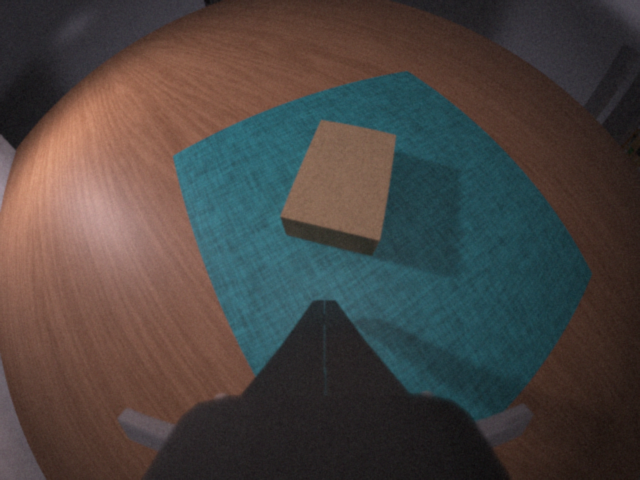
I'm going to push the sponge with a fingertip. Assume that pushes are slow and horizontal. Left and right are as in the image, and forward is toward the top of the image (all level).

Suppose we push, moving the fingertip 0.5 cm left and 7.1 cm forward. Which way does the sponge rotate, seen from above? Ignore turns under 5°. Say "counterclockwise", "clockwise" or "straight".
clockwise
